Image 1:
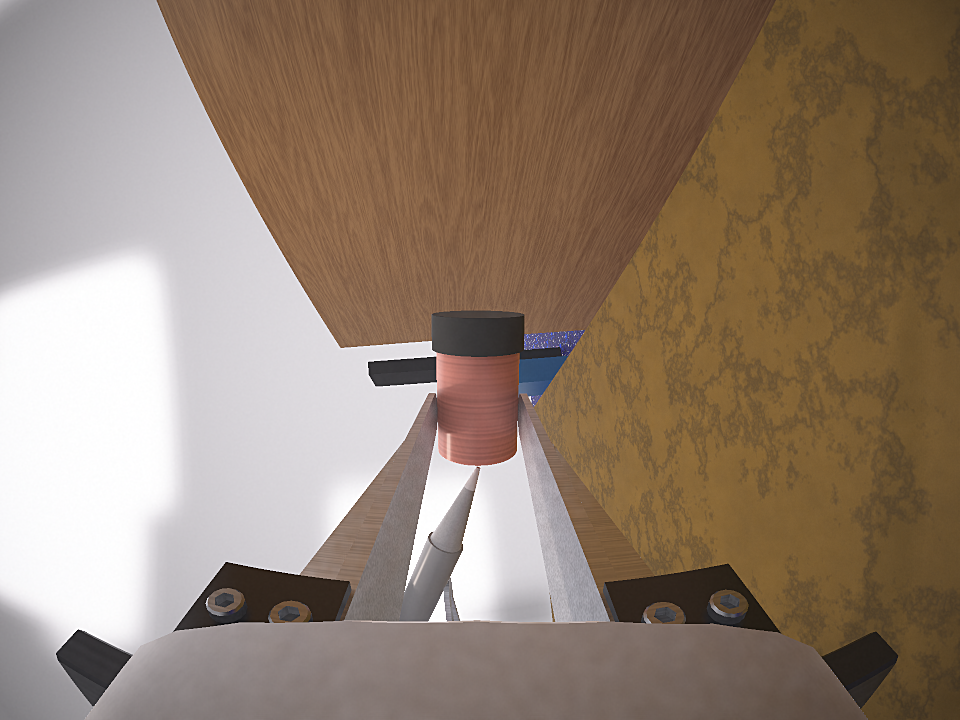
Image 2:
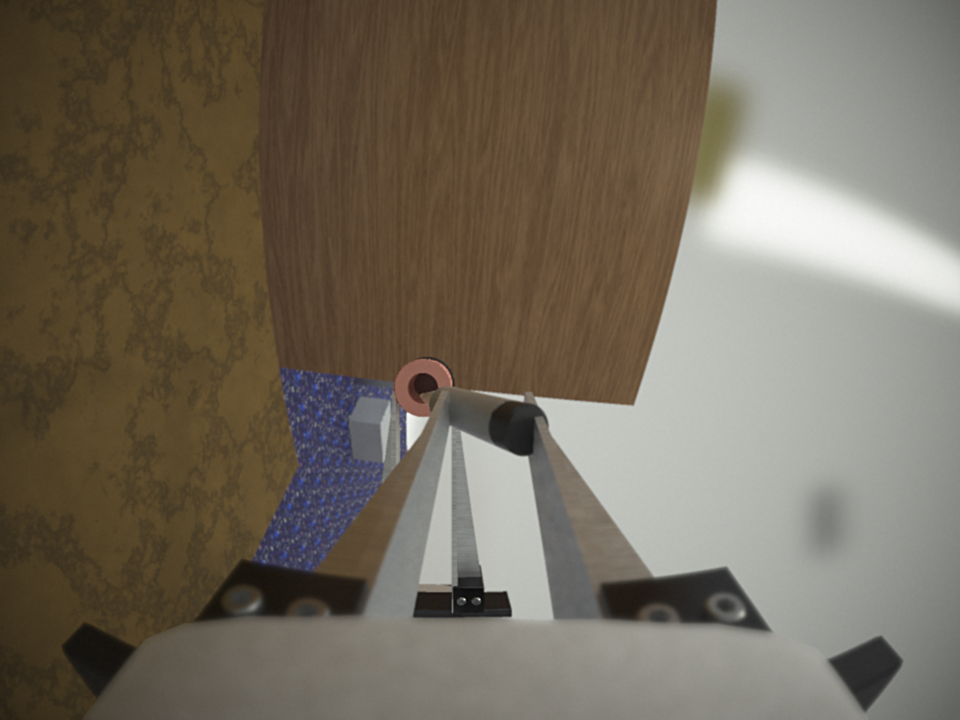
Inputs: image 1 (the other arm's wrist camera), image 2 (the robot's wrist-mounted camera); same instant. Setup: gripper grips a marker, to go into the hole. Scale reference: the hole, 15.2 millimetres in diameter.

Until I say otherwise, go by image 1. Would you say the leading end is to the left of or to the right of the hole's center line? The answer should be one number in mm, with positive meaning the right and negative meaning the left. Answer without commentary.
0

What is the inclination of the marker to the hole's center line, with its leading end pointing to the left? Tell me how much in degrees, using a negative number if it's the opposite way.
-21

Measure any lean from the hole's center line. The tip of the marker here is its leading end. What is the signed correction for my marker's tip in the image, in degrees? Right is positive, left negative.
-21°

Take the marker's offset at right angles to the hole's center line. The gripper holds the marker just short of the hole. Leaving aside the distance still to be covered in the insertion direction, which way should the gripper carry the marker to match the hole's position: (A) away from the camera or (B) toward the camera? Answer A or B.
A

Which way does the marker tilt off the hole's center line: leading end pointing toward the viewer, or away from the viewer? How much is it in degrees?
away, 1°

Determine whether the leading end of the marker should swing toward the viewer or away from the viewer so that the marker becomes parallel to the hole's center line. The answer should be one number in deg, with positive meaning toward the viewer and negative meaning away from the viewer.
1
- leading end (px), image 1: (478, 467)
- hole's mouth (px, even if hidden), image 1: (477, 450)
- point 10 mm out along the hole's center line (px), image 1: (477, 474)
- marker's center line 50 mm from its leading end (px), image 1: (433, 569)
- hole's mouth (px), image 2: (422, 388)
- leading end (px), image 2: (421, 395)
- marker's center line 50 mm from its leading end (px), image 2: (460, 408)
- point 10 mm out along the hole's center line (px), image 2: (421, 389)
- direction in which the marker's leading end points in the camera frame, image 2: [-0.42, 0.00, 0.91]
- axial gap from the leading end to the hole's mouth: 6 mm
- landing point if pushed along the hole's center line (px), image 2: (422, 394)
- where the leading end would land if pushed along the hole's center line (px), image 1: (478, 453)

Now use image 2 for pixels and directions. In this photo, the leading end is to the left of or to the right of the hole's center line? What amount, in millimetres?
0 mm
